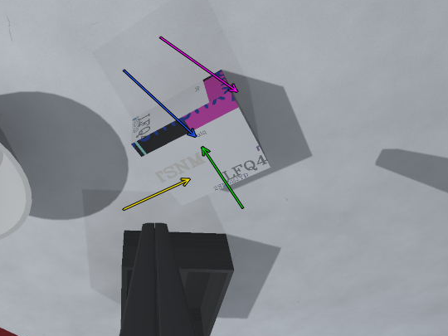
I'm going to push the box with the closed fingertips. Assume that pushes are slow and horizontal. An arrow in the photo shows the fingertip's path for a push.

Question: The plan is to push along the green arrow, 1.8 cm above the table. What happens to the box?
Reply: It slides along with almost no turn.
